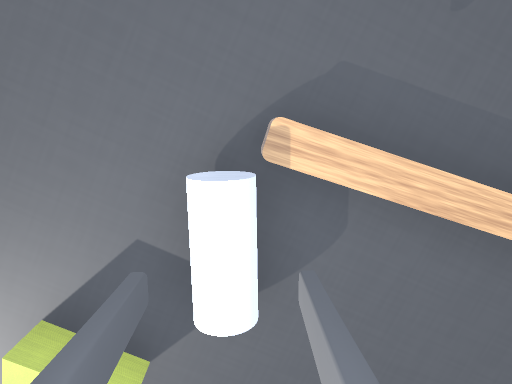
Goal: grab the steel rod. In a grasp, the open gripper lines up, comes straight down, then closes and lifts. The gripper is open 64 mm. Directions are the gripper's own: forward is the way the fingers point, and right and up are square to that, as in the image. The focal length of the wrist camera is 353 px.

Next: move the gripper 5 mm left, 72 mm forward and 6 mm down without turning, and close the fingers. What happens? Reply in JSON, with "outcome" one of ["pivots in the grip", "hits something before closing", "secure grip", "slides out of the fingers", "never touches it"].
{"outcome": "secure grip"}

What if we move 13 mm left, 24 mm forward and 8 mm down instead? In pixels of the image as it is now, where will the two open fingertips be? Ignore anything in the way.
[135, 280] and [265, 279]

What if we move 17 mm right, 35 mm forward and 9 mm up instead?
[198, 239] and [321, 238]

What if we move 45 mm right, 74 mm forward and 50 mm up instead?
[251, 154] and [355, 154]

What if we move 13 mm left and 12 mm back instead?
[104, 302] and [269, 300]
